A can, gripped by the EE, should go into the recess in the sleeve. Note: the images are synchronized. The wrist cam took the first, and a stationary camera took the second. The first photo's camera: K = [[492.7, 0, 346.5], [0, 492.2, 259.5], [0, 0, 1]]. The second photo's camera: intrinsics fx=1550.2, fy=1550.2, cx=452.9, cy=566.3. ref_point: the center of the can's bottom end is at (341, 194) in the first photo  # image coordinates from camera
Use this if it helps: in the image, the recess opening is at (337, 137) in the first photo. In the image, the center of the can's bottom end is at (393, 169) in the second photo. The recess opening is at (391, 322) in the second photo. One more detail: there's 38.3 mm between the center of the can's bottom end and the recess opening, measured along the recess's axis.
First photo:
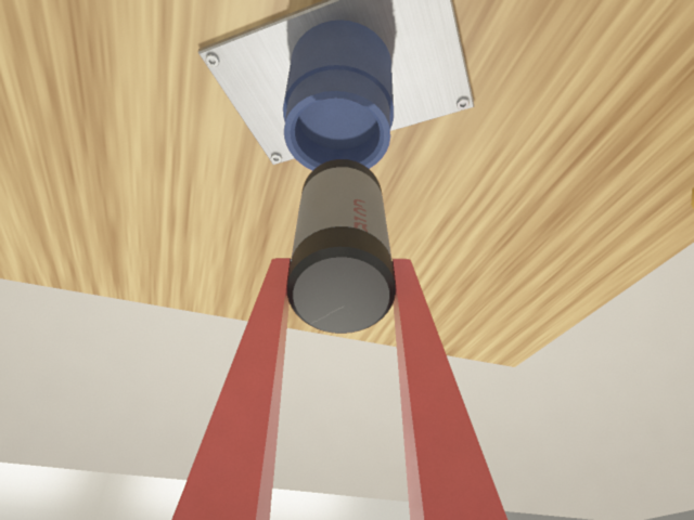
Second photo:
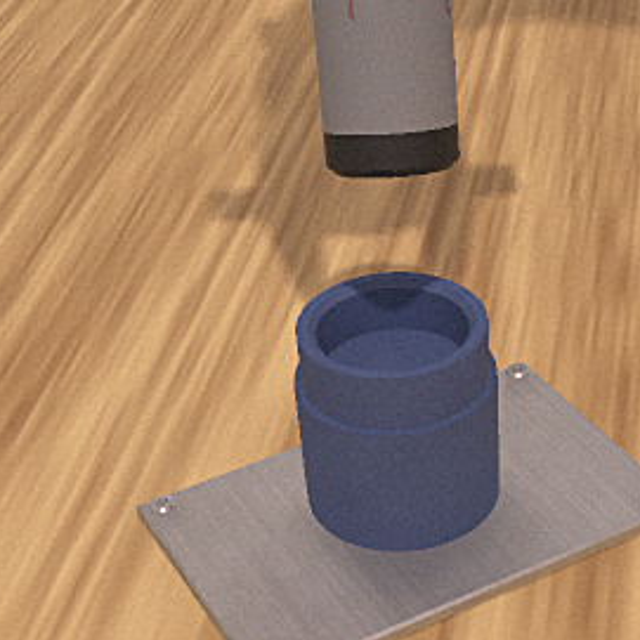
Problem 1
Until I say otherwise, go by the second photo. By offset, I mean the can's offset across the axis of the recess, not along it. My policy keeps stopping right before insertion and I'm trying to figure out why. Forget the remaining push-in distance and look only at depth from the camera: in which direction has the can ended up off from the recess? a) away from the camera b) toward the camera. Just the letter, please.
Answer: a

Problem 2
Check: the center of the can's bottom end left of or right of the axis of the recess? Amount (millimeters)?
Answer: right, 2.9 mm

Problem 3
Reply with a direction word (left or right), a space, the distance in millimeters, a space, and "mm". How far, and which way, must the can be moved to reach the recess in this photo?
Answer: left 2.9 mm

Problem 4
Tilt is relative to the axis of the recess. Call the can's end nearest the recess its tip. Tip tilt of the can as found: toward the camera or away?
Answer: As found, the tip is tilted 19.7° toward the camera.

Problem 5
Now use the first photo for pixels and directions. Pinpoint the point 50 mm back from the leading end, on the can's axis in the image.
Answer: (341, 268)

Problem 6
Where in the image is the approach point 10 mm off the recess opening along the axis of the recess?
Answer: (336, 152)

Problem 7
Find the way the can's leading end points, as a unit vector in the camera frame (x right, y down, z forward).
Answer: [-0.01, -0.56, 0.83]

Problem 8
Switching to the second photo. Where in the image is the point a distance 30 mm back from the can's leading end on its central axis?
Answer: (383, 30)

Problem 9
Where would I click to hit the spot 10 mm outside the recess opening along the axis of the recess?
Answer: (389, 287)

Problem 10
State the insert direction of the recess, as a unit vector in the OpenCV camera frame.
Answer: [0.04, 0.74, 0.67]

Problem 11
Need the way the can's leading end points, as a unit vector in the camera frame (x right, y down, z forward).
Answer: [0.06, 0.92, 0.38]

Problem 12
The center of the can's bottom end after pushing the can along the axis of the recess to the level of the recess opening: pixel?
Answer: (403, 312)

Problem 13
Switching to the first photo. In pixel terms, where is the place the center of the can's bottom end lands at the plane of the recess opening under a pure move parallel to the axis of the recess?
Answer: (344, 130)
